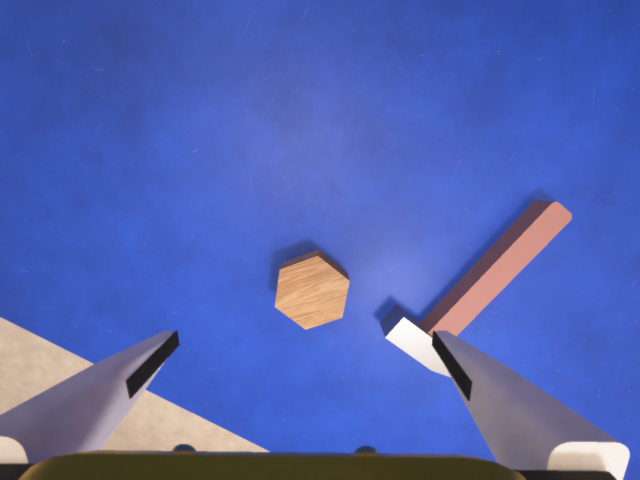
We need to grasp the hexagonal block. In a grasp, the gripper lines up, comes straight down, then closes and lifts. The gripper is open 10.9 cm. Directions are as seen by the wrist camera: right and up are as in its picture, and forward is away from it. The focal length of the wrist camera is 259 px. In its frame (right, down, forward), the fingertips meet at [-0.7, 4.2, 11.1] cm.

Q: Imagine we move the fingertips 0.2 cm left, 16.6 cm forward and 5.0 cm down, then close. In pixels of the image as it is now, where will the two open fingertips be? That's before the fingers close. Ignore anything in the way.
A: [261, 326] and [362, 326]

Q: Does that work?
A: No
